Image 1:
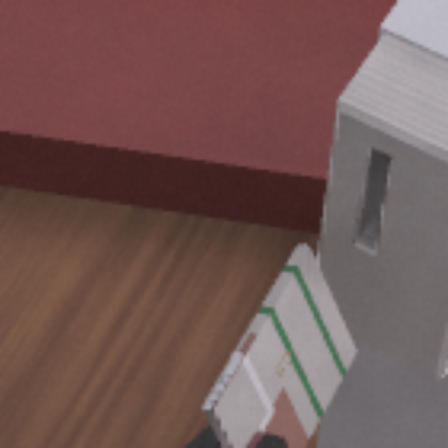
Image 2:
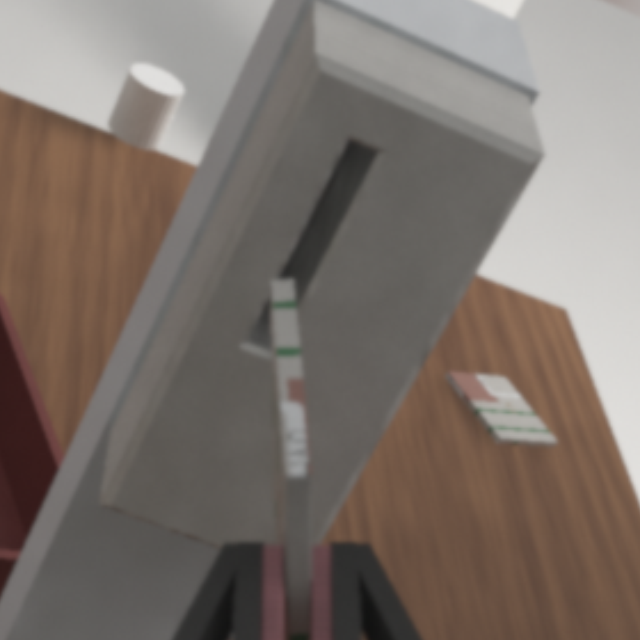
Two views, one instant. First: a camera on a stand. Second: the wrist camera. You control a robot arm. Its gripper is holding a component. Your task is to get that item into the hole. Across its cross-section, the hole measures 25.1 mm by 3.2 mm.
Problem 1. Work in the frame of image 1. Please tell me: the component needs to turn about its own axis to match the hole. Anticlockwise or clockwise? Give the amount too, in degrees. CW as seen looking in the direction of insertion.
Clockwise, 25°
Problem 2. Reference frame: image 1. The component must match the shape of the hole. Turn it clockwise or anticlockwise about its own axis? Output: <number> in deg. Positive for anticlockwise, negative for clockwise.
-25
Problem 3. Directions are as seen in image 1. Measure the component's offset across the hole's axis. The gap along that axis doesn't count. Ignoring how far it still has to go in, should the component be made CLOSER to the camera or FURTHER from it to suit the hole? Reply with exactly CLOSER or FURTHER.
CLOSER
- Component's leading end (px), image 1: [328, 298]
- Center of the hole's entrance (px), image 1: [371, 202]
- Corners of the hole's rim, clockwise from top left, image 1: [370, 149], [389, 158], [373, 253], [355, 244]
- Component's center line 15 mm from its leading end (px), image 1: [286, 372]
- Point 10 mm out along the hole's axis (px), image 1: [341, 248]
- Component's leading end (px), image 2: [282, 387]
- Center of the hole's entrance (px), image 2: [310, 253]
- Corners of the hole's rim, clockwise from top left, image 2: [349, 141], [378, 154], [274, 356], [246, 345]
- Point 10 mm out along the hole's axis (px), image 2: [310, 299]
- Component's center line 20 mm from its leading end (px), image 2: [292, 508]
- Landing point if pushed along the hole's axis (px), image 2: [283, 318]
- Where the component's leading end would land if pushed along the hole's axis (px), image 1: [370, 234]
